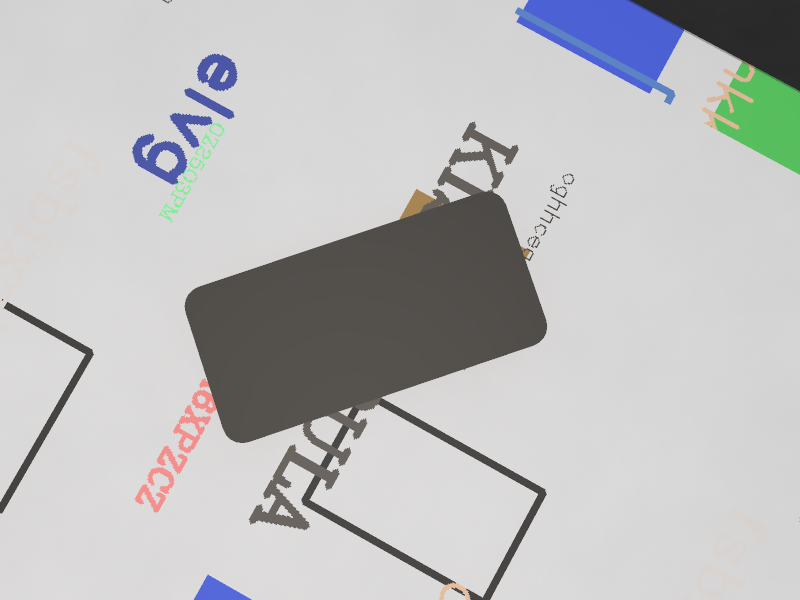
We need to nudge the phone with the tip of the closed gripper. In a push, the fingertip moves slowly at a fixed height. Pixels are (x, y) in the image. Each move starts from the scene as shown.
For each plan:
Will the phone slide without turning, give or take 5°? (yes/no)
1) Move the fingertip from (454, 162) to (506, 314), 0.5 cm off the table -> no
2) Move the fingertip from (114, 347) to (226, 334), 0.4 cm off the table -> yes
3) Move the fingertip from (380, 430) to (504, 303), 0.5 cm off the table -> no
